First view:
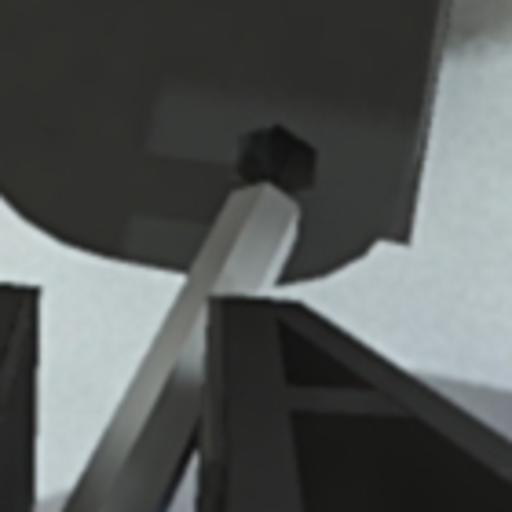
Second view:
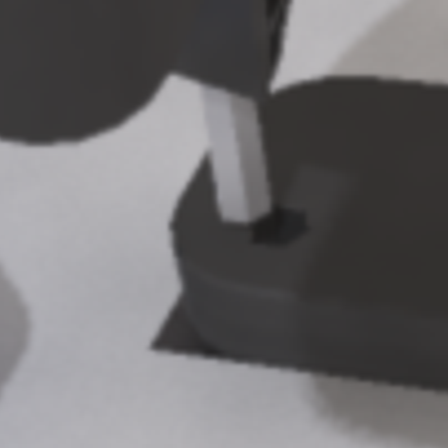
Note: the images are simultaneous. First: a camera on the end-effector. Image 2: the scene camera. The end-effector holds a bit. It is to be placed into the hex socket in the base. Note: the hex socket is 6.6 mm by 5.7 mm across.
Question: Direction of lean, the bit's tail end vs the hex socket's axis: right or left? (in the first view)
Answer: Left
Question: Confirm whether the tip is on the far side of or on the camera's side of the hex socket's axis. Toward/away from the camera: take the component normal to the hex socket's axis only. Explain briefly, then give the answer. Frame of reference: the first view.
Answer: The first view: tip at (264,213), hex socket at (274,163)
The second view: tip at (245,208), hex socket at (278,225)
Let g be the gap along the axis, d the offset away from the first view's camera, and s the offset to the right in the first view
s ≈ 0.8 mm
In the first view it looks 3.5 mm out along the axis: 0.57 g + 0.82 d = 3.5
In the second view it looks -2.8 mm across the axis (right is positive): -0.73 d - 0.68 s = -2.8
Solving: g = 1.7 mm, d = 3.1 mm
So: Far side
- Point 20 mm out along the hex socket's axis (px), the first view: (202,330)
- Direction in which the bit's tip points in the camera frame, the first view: [0.36, -0.57, 0.74]
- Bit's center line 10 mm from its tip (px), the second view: (232,128)
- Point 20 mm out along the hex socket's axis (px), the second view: (244,65)
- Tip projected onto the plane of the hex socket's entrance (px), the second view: (248,221)
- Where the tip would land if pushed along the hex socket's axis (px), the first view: (270,200)
